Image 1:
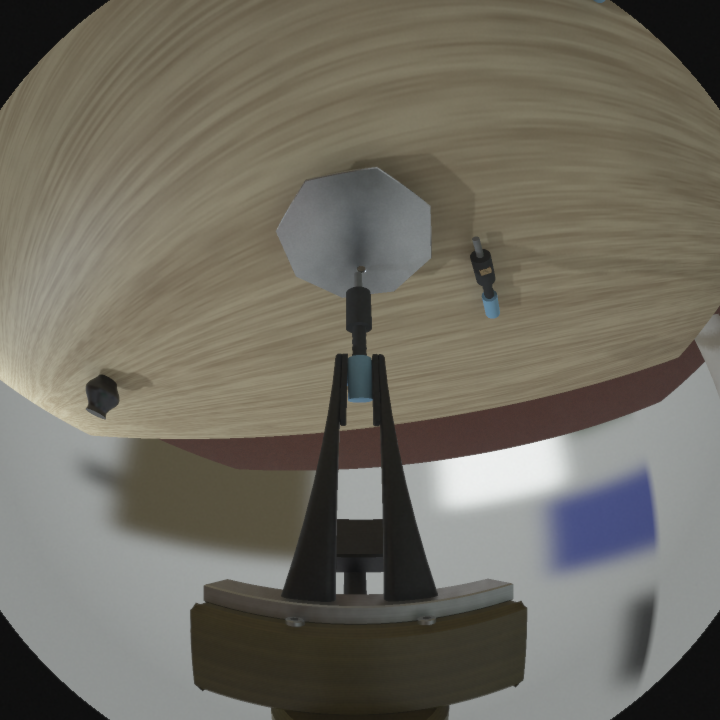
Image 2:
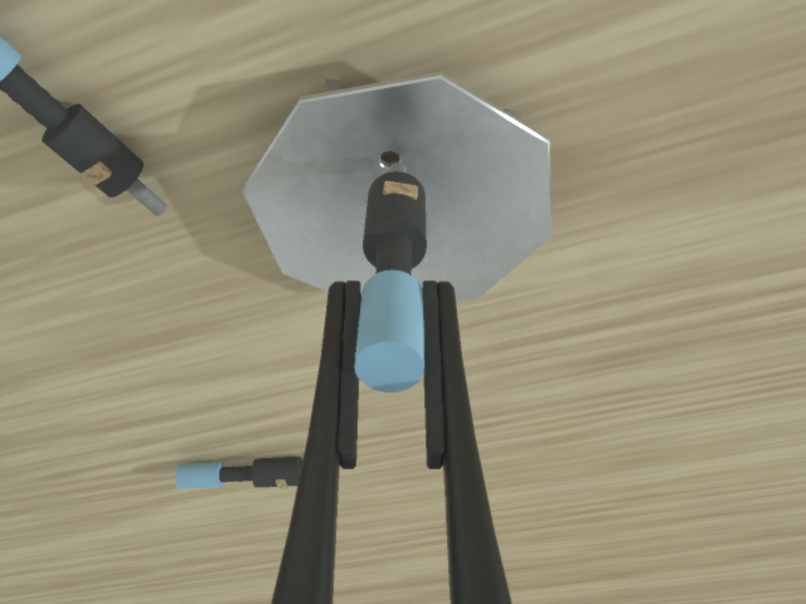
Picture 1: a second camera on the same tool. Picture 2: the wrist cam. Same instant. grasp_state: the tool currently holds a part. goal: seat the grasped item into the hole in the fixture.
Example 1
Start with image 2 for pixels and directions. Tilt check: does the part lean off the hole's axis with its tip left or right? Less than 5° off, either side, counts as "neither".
neither

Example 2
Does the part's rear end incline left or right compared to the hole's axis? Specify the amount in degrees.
Left, 1°

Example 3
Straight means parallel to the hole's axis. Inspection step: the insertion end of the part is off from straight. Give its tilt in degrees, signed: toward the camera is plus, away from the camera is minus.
-13°

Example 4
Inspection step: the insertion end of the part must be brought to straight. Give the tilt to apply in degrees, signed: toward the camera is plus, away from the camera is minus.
13°

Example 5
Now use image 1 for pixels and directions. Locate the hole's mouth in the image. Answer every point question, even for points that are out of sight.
(361, 269)

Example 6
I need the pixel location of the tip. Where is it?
(357, 274)

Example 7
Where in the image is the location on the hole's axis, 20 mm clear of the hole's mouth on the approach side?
(361, 298)

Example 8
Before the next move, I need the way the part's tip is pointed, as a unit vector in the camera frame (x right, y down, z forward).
[-0.02, -0.94, 0.34]

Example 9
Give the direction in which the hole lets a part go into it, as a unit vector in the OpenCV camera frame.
[0.00, -0.84, 0.54]

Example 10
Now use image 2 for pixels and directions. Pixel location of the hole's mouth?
(389, 160)

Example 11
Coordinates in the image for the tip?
(397, 170)

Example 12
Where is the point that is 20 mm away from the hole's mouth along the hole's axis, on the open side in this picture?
(389, 227)

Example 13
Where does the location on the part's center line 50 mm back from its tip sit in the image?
(391, 326)

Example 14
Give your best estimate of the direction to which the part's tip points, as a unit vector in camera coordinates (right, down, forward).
[0.03, -0.60, 0.80]

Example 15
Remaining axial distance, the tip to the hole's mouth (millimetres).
3.4 mm

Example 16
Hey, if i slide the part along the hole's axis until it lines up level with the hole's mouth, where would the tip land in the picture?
(397, 160)

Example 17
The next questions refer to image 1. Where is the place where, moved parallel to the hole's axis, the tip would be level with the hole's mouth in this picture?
(357, 269)
